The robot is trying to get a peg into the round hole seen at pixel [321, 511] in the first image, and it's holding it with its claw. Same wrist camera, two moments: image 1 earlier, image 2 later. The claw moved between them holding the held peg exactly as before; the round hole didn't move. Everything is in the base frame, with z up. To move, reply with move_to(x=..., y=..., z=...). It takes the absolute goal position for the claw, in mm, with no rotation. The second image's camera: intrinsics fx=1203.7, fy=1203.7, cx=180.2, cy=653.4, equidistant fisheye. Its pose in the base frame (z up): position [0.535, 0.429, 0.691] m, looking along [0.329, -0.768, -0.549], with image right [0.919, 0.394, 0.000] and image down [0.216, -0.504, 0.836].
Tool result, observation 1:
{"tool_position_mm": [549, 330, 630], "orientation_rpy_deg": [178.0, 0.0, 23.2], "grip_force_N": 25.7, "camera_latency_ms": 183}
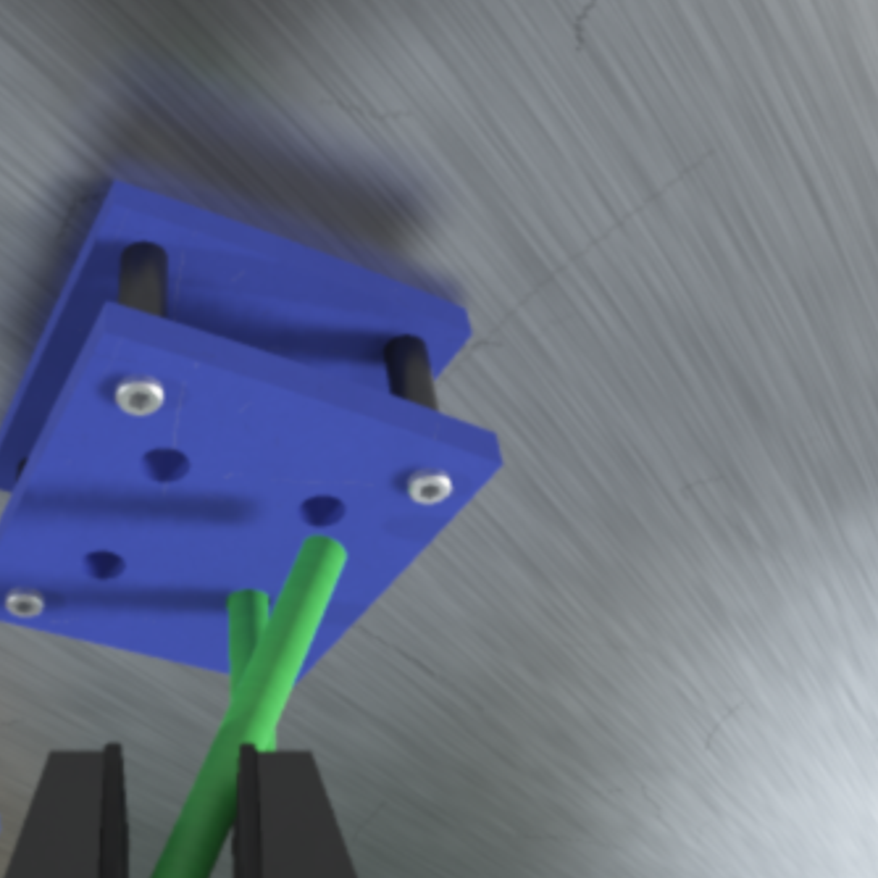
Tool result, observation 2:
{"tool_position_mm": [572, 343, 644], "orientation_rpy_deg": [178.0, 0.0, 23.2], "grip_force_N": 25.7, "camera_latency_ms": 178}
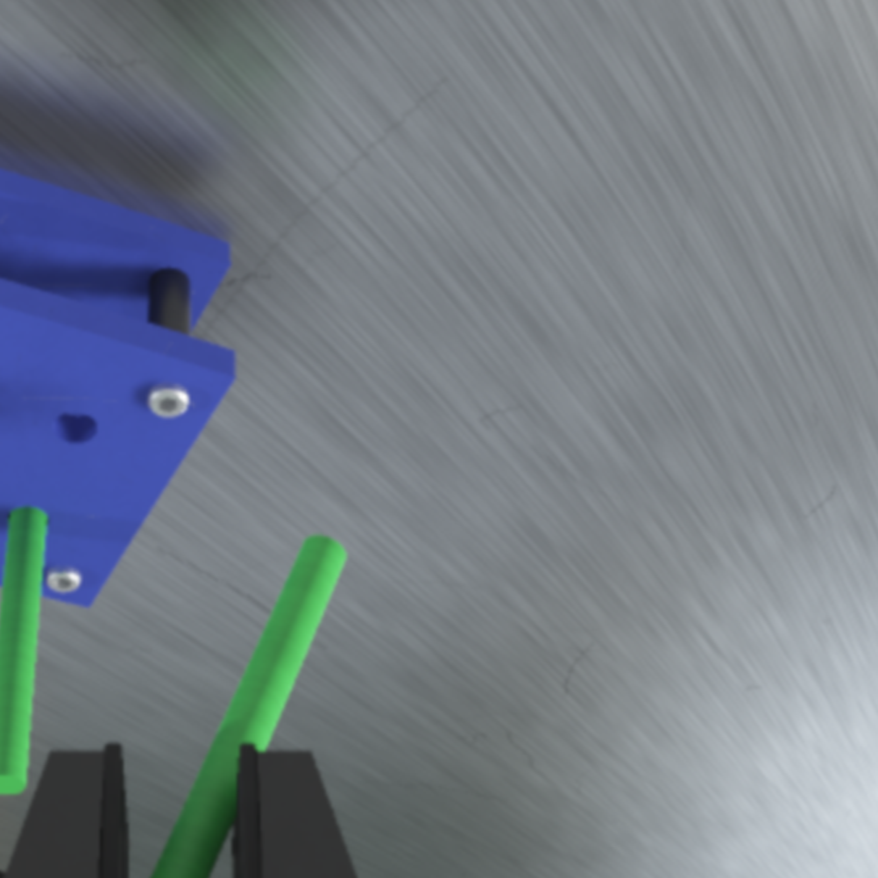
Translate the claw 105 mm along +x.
move_to(x=677, y=343, z=644)
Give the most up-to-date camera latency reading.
178 ms
